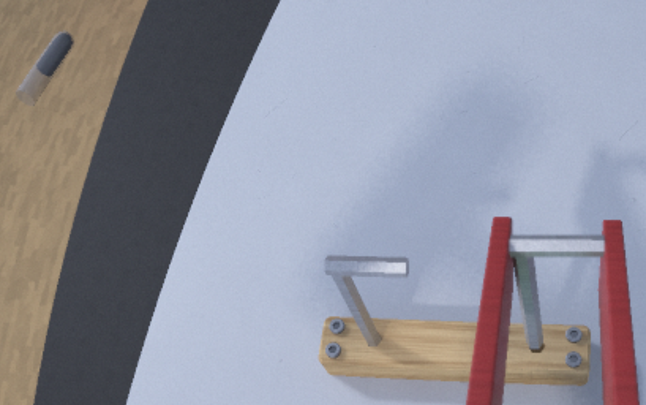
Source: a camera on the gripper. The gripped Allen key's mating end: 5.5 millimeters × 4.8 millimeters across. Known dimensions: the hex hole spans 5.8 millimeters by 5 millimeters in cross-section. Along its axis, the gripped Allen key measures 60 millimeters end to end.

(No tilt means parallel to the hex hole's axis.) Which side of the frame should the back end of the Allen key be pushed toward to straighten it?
Right
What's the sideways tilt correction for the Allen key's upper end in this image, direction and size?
Right, 3°
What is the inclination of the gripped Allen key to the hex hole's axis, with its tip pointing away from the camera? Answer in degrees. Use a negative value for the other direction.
-1
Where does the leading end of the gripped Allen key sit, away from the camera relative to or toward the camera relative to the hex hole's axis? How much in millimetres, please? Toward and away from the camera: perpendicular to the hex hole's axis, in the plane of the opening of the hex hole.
Toward, 3.3 mm
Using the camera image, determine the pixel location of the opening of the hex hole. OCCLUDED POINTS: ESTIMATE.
[536, 345]
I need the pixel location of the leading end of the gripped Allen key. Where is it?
[535, 342]
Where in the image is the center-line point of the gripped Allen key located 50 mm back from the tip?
[523, 260]
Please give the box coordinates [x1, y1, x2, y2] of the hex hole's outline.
[528, 338, 544, 353]
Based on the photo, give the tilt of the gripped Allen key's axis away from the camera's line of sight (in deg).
24 degrees
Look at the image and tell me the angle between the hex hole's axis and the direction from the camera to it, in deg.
23 degrees
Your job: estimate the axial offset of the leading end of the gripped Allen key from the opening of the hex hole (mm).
10.7 mm
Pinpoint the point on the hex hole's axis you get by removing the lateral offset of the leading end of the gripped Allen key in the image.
[536, 332]
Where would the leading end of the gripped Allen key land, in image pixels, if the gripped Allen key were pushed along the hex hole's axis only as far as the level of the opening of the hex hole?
[535, 355]
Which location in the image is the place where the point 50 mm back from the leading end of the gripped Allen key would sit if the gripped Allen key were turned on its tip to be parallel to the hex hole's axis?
[532, 263]
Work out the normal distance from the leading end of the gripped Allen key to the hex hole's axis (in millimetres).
3.4 mm
